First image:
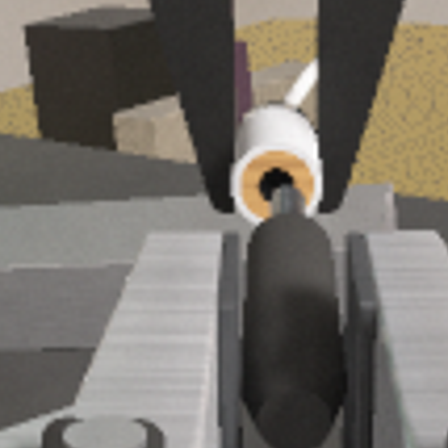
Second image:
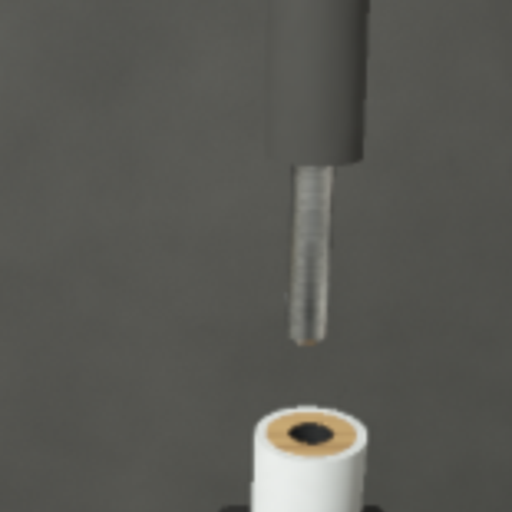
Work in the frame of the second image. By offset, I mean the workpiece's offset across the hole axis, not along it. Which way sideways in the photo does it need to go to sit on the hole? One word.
right
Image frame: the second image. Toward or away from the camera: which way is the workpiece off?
Toward the camera
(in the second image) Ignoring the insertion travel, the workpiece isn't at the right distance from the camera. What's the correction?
Move it farther from the camera.
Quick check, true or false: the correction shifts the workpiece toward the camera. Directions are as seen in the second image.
False
